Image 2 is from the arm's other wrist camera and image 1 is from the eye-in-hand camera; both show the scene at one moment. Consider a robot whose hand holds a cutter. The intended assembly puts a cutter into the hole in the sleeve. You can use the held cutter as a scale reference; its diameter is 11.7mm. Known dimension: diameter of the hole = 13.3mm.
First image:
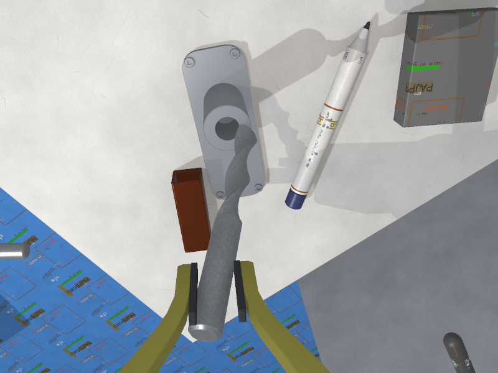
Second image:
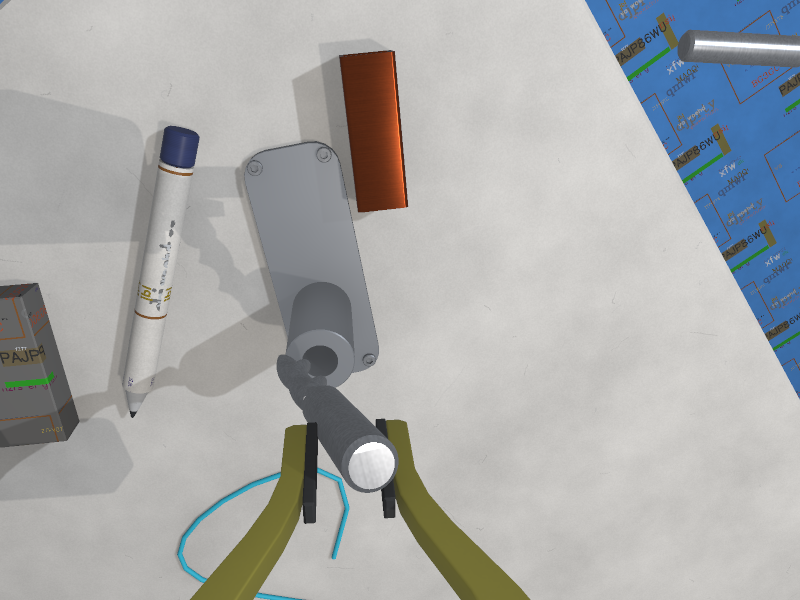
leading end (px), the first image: (247, 131)
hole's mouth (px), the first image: (227, 128)
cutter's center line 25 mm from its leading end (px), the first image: (241, 163)
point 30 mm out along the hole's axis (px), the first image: (230, 150)
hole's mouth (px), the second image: (320, 361)
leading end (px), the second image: (290, 365)
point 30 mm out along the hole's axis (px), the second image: (318, 405)
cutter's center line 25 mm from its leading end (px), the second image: (301, 379)
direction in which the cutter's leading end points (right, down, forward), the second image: [-0.31, -0.08, 0.95]
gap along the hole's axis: 3.4 mm
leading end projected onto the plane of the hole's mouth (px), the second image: (291, 361)
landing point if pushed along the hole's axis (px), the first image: (247, 129)
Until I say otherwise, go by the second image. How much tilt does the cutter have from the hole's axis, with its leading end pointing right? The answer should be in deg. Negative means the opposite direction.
-10
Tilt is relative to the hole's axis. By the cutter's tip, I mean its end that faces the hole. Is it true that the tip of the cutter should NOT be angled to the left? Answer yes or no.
yes
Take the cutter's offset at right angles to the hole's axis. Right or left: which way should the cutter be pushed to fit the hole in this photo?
It should be pushed to the right.
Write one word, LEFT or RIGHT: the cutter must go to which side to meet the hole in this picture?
RIGHT
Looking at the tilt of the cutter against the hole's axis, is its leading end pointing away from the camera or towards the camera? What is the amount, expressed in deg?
19° away
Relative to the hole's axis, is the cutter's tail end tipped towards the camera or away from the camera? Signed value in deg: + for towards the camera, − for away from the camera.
19
